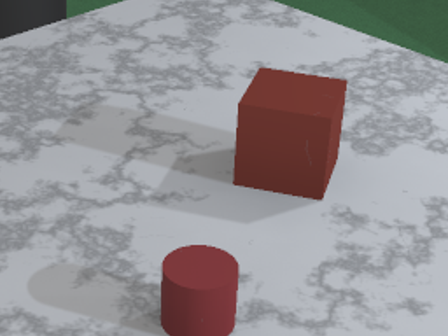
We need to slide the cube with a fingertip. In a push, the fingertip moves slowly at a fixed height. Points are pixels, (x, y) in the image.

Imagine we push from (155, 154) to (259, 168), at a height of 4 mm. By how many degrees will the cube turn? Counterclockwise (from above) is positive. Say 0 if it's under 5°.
18
